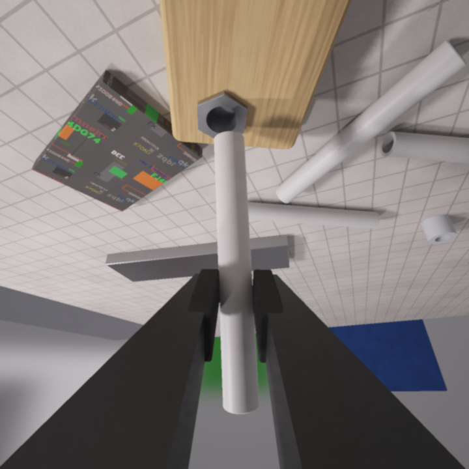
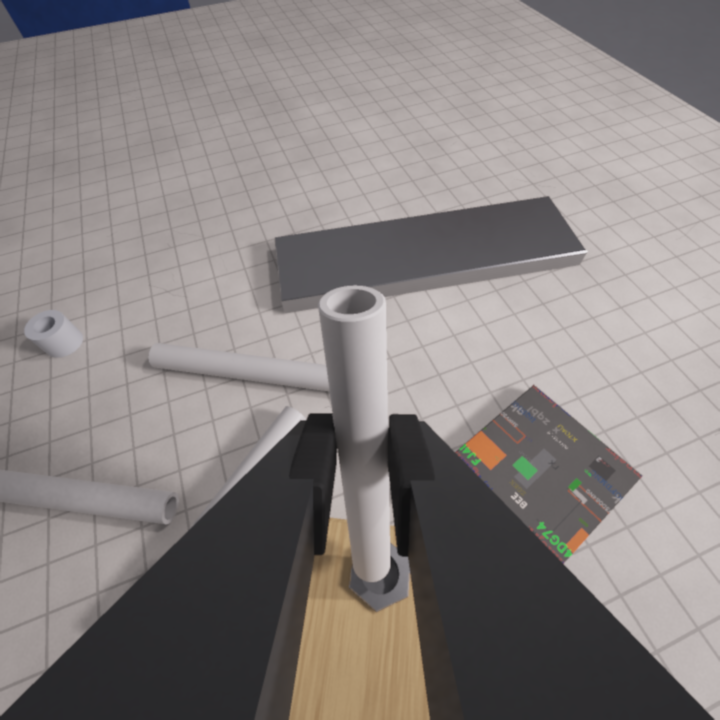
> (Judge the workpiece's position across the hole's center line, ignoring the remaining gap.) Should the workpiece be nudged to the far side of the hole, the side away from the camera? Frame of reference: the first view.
No
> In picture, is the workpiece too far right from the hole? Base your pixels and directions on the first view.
Yes
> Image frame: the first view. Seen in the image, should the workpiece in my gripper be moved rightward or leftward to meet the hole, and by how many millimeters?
Leftward, 3.3 mm
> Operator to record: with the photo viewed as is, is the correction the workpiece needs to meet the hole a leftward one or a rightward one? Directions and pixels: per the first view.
Leftward
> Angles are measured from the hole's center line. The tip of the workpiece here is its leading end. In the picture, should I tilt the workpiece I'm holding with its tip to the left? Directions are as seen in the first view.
No
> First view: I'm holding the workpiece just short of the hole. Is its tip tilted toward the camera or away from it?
Toward the camera.
